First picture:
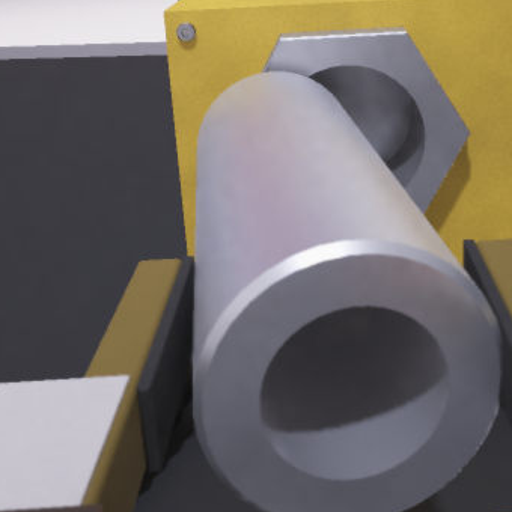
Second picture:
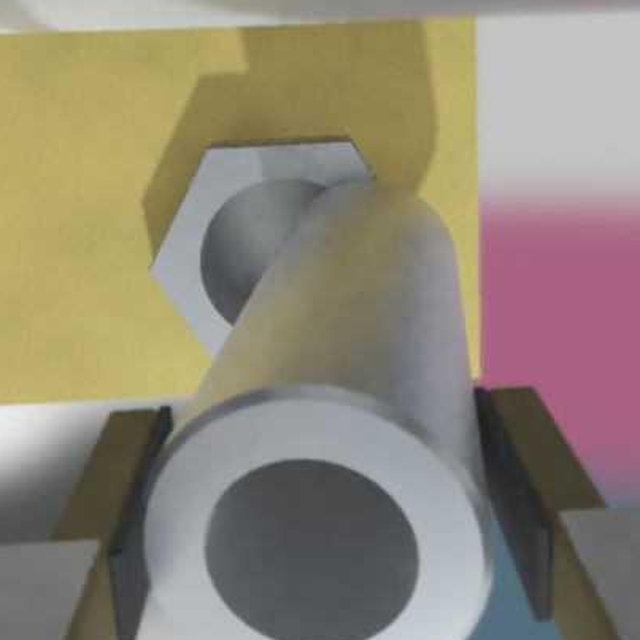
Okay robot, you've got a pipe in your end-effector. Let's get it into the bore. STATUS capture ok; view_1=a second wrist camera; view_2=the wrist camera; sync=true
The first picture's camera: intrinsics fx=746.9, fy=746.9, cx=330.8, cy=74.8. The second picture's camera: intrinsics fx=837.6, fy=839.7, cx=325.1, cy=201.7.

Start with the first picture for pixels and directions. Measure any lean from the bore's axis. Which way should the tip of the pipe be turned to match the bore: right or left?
Right
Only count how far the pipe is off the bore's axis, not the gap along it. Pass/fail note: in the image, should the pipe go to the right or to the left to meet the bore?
To the right
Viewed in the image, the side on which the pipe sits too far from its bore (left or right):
Left
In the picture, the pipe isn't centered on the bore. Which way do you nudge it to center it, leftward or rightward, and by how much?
Rightward, 18.5 mm
